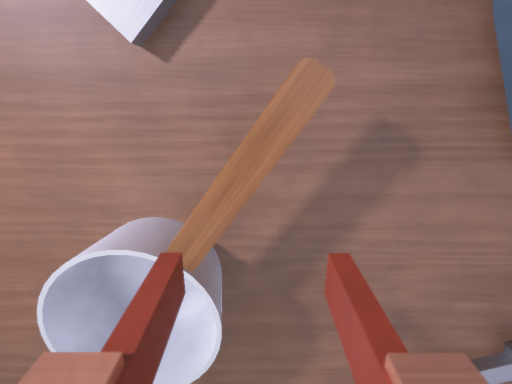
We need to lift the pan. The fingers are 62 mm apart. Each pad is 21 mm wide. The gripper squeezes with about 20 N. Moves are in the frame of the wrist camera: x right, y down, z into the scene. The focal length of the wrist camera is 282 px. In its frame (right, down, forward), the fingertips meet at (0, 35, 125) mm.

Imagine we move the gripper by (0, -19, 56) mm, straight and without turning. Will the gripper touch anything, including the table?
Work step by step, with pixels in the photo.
Path of the gripper's tip: (255, 270) to (255, 216)
Height above the table: 113 mm to 54 mm
After 50 mm, a finger hits the pan at (200, 209).
Answer: Yes.

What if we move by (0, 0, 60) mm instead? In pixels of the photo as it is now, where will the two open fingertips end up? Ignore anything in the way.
(207, 245) and (302, 245)

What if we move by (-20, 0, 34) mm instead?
(165, 253) and (275, 254)
